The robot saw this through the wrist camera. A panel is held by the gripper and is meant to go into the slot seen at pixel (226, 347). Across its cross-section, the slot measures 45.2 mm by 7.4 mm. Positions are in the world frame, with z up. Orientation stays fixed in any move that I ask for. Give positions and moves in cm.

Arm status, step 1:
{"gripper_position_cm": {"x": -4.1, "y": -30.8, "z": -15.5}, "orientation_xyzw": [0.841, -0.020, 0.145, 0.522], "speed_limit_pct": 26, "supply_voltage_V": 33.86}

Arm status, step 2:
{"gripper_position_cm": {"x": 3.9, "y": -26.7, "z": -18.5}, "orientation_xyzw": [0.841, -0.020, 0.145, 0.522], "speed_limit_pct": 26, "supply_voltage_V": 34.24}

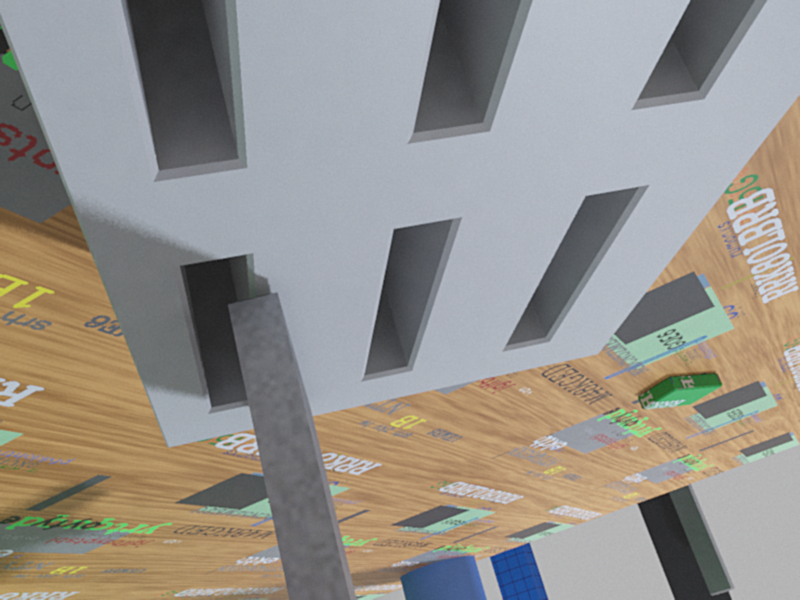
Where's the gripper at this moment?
{"x": 3.9, "y": -26.7, "z": -18.5}
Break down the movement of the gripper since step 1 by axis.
{"x": 8.0, "y": 4.1, "z": -3.0}
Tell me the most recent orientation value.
[0.841, -0.020, 0.145, 0.522]
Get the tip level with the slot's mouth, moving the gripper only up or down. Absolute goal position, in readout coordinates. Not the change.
{"x": 3.9, "y": -26.7, "z": -18.6}
